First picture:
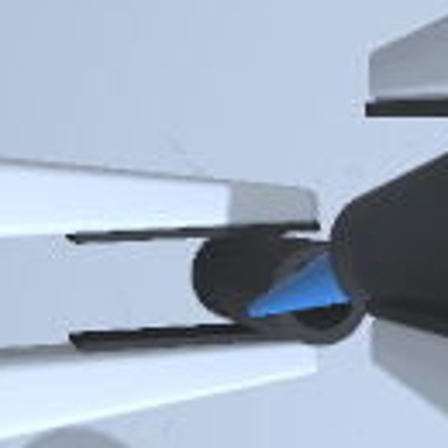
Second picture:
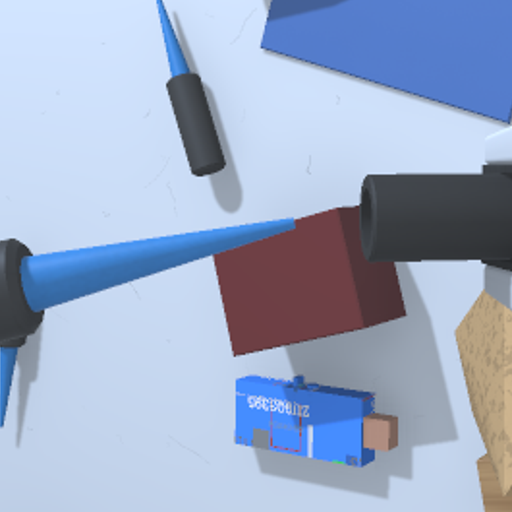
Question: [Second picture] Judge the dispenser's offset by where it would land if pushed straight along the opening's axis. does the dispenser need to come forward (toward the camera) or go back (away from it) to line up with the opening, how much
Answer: back, 12.2 mm

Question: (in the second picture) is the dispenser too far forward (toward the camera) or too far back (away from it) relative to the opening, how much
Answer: too far forward, 12.2 mm

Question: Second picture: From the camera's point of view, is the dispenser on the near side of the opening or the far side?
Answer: The near side.

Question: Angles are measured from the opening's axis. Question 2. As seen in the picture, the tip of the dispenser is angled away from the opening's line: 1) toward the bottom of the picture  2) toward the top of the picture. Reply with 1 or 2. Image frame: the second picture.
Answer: 2

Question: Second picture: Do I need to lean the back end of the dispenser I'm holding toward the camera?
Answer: Yes.

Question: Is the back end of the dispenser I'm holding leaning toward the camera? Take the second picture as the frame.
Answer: No.
